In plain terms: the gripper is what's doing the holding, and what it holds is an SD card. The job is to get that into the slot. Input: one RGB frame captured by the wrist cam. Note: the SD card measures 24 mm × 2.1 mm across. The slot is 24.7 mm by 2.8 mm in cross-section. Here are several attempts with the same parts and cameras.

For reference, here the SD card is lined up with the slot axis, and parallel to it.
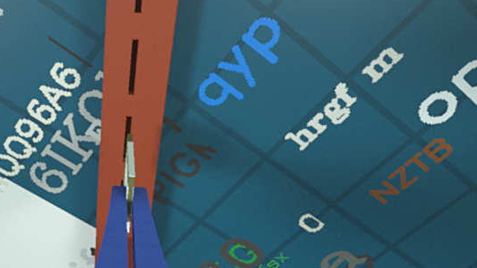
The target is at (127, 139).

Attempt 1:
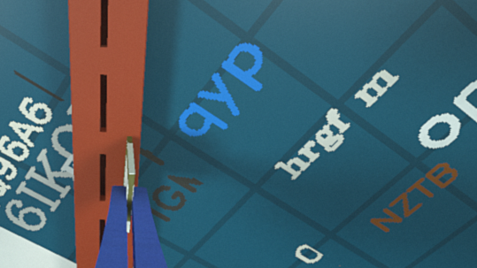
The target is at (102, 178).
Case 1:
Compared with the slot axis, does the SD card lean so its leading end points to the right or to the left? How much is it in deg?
0 degrees
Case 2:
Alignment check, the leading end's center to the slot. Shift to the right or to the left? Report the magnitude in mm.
Left, 11 mm
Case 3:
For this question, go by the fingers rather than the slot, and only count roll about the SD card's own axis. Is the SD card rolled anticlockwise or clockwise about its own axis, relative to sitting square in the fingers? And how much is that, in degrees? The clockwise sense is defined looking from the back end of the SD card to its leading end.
0 degrees
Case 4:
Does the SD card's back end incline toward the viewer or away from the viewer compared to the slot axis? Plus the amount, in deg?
Toward, 3 degrees
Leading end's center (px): (127, 161)

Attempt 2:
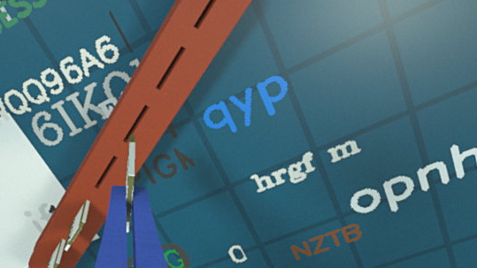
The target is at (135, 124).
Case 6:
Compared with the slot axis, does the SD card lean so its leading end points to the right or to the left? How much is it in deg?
0 degrees
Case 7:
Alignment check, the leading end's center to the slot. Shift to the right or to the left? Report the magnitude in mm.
Right, 2 mm
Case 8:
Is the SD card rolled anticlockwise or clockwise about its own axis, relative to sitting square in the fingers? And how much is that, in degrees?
0 degrees
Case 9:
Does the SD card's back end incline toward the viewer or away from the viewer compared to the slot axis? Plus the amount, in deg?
0 degrees
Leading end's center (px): (130, 159)

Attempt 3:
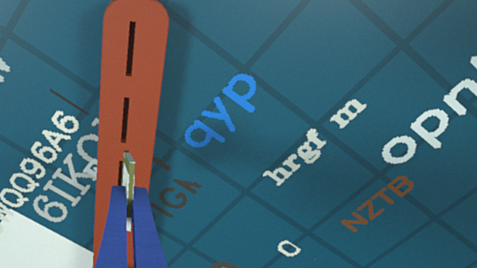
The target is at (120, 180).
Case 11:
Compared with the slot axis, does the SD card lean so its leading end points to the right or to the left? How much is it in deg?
Left, 3 degrees
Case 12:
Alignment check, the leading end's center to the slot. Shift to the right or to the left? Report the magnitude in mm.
Left, 2 mm
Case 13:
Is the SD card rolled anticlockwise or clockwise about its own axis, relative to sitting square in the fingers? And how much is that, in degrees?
0 degrees
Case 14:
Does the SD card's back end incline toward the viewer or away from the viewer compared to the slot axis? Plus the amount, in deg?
Toward, 22 degrees
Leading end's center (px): (124, 177)

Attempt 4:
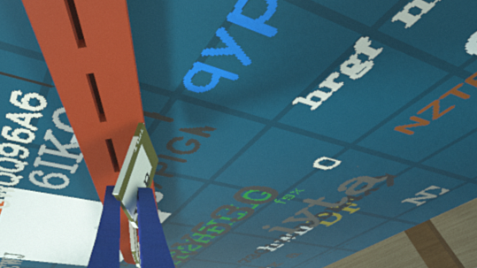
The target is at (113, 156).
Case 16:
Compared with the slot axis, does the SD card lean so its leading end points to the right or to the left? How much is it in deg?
Right, 21 degrees
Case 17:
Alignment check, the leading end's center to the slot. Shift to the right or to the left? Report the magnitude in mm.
Left, 16 mm
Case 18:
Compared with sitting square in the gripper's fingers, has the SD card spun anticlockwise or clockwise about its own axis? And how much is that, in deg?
Anticlockwise, 23 degrees
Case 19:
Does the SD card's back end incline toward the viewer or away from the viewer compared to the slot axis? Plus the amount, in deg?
Away, 2 degrees
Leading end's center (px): (149, 142)

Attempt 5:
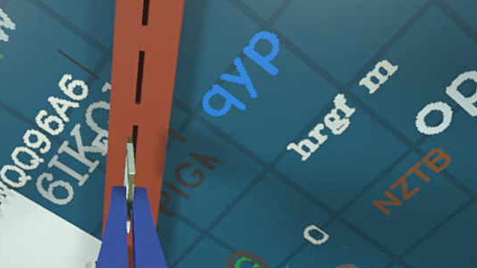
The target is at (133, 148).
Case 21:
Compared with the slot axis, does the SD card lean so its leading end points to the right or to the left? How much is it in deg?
0 degrees
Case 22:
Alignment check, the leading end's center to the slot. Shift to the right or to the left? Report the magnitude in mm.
Right, 3 mm
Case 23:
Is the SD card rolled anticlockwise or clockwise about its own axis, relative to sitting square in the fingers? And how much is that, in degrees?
0 degrees
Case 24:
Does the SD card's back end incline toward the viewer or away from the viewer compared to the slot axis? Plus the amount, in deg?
0 degrees
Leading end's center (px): (127, 162)
